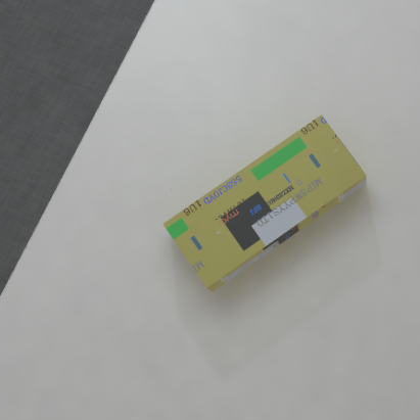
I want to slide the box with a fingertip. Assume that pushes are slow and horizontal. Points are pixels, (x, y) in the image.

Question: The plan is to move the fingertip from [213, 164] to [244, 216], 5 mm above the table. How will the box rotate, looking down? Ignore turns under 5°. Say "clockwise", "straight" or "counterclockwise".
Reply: counterclockwise
